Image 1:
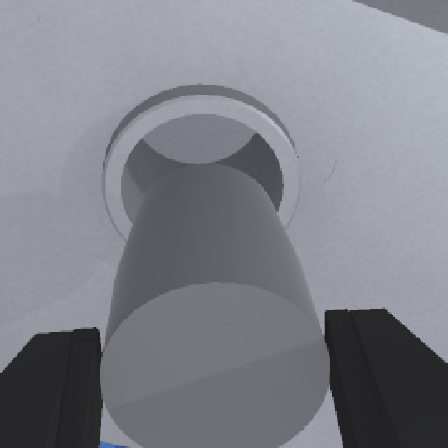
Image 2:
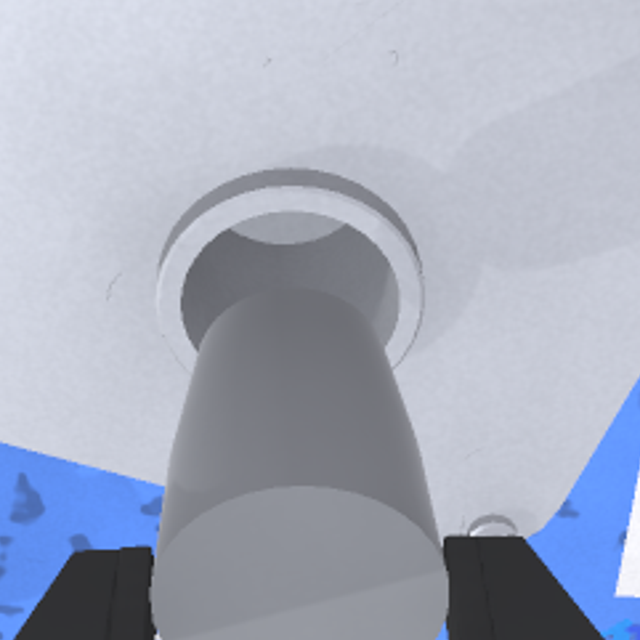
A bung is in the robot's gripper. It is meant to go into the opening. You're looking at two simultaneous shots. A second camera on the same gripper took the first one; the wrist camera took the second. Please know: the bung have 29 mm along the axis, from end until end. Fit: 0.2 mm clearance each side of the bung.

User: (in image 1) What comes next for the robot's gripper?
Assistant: It's lined up and straight, so guide it straight in.
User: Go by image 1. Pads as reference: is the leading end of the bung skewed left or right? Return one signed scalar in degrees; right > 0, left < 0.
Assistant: 0
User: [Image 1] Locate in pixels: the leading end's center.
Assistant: (206,226)
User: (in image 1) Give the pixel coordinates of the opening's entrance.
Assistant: (202,189)
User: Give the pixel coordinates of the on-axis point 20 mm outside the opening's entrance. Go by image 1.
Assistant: (208,273)
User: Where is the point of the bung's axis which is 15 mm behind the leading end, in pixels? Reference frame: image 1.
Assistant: (210,297)
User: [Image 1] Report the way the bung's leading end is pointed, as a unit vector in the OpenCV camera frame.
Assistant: [-0.09, -0.50, 0.86]
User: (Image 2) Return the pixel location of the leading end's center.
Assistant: (291,367)
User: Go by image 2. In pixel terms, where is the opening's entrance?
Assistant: (290,306)
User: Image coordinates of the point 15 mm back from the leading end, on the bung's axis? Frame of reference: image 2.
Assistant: (295,477)
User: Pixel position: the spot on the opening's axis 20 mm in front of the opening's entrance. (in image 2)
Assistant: (295,439)
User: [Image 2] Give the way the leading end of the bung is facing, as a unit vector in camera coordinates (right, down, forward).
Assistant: [-0.01, -0.51, 0.86]
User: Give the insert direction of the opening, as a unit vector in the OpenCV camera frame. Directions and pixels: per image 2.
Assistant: [-0.01, -0.51, 0.86]
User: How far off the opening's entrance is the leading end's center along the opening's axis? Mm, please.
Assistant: 9.8 mm
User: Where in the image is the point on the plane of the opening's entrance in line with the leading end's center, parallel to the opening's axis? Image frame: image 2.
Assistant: (289,306)
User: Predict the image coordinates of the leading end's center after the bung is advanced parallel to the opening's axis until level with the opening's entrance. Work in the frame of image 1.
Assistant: (203,188)
